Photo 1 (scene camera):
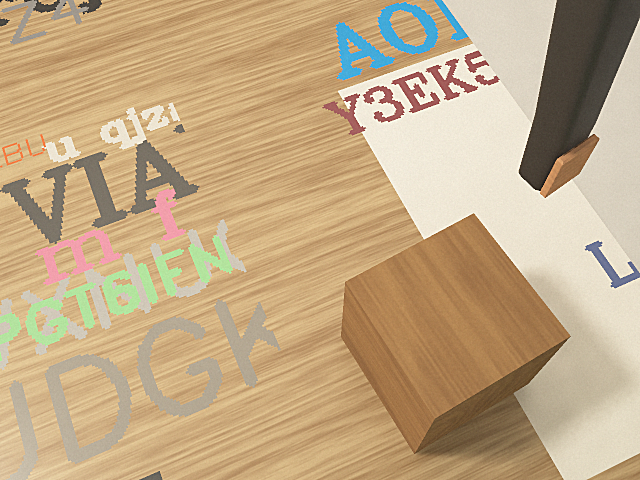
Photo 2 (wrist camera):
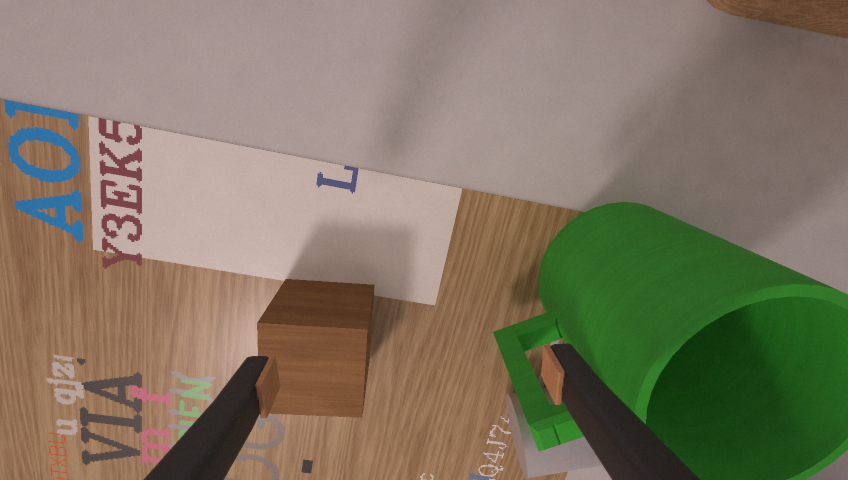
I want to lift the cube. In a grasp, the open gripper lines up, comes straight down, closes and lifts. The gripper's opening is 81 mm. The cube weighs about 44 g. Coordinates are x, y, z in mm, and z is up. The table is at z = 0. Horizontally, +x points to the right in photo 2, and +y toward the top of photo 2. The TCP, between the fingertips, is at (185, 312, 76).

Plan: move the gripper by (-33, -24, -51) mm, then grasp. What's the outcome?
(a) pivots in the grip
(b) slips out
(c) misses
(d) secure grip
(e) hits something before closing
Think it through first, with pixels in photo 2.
Open fingertips: (238, 348) and (426, 340)
Their height above the table: 25 mm
Way in: clear.
The fingers overlap it by 17 mm from their tips.
Width at the pads: 42 mm
Once gripped, the pads press on it about 5° from head-on.
Weight: about 44 g
Center of mass: (321, 344), 2 mm horizontally from the middle of where it's gripped
The pads can hold that.
Answer: d
